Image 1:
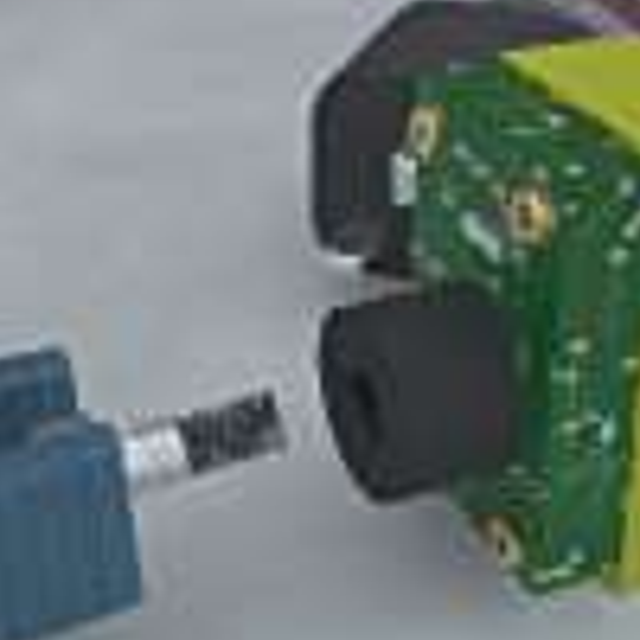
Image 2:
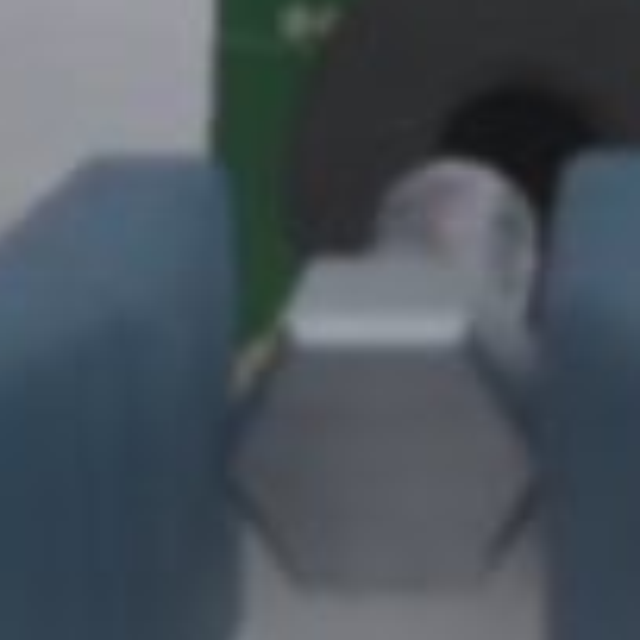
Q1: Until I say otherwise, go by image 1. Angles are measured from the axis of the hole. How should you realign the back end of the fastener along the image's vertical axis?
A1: Tilt it up

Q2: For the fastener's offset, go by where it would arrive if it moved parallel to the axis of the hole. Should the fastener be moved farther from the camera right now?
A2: No

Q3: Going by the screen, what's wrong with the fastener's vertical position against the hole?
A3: It's high

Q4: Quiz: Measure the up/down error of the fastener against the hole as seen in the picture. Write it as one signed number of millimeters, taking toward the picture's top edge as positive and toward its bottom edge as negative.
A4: +1 mm

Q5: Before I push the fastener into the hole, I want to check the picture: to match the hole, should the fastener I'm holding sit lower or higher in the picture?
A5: lower

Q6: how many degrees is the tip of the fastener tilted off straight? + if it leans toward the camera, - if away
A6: +3°

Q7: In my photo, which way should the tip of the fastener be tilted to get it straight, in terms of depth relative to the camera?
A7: Away from the camera

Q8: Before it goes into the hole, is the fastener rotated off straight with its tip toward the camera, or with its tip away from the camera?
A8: It's rotated with its tip toward the camera.
